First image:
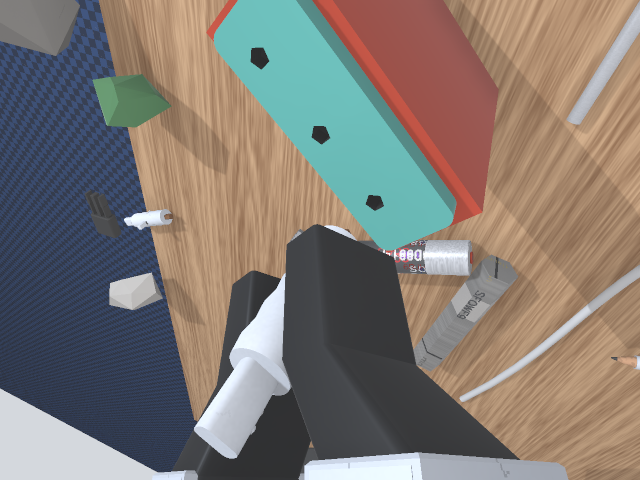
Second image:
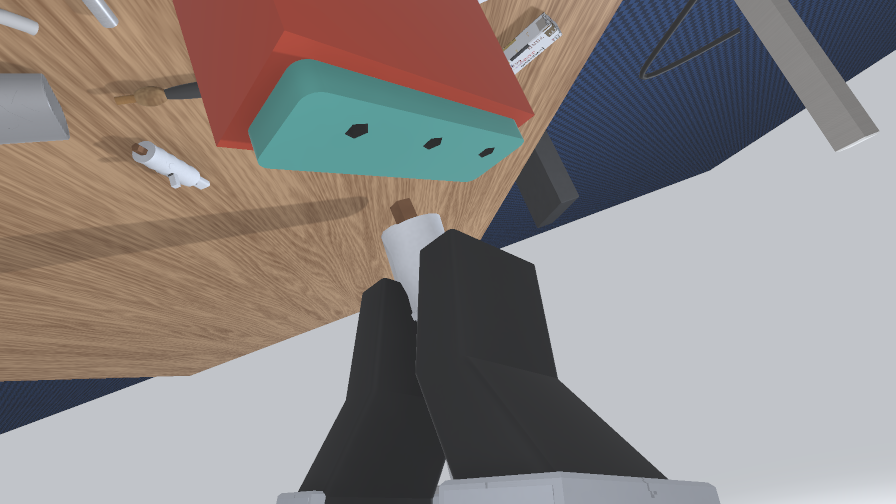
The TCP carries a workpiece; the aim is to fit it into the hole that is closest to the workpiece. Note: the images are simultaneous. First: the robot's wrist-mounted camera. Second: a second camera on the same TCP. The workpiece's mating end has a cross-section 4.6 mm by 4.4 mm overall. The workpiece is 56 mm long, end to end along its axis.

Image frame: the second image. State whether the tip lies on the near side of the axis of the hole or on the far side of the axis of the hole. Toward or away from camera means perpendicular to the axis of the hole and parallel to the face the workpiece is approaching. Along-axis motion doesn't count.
Far side
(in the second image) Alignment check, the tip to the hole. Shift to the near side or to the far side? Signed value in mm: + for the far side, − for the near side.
-1.0
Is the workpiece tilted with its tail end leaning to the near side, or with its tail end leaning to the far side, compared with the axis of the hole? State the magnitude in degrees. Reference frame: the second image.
Far side, 2°
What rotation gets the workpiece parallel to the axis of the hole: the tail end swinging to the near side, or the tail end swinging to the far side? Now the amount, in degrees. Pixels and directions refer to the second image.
Near side, 2°
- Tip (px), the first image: (344, 235)
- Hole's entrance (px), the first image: (374, 202)
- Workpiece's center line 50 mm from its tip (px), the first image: (236, 408)
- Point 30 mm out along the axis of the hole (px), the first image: (339, 271)
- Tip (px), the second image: (400, 203)
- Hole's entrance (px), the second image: (357, 130)
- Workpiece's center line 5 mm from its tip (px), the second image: (409, 224)
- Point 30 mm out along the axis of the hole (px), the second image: (407, 258)
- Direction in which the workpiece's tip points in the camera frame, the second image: [-0.40, -0.90, 0.18]
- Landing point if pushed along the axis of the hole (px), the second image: (370, 128)
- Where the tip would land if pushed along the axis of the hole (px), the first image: (365, 197)
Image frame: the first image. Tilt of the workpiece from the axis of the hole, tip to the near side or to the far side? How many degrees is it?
Far side, 1°
